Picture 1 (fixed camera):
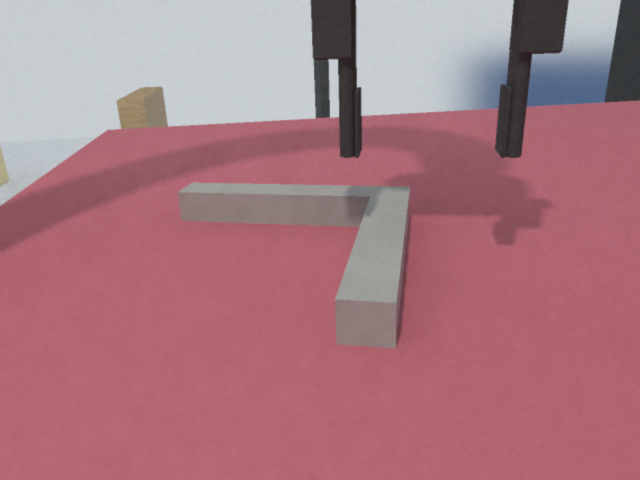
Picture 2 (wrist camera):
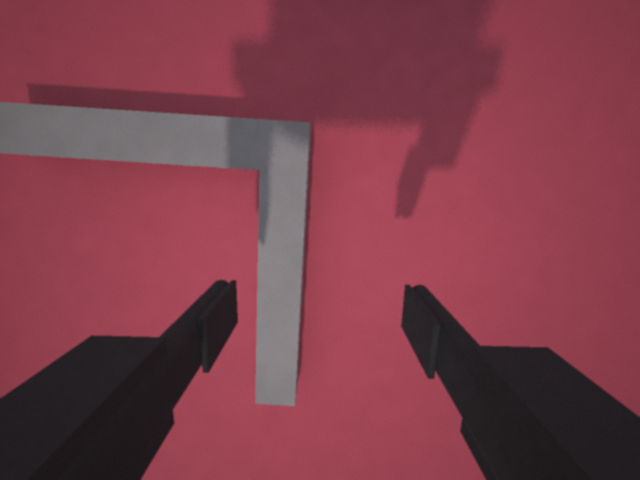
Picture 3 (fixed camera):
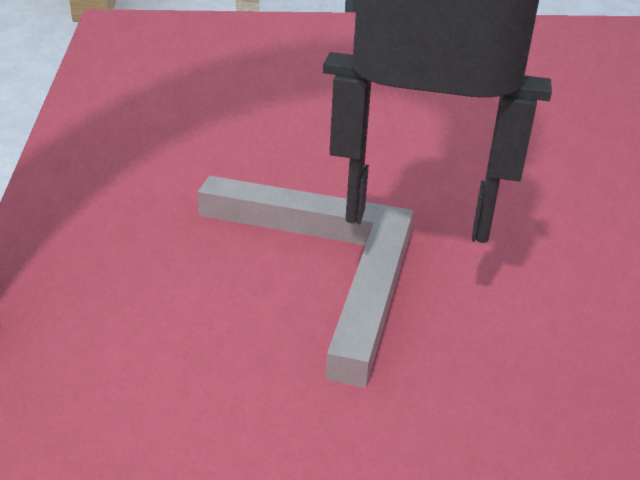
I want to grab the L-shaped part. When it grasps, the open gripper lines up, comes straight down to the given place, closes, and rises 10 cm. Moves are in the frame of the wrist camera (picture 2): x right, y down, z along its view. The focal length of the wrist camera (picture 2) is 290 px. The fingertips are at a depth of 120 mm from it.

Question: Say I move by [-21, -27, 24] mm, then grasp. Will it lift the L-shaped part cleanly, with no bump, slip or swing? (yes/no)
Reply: no
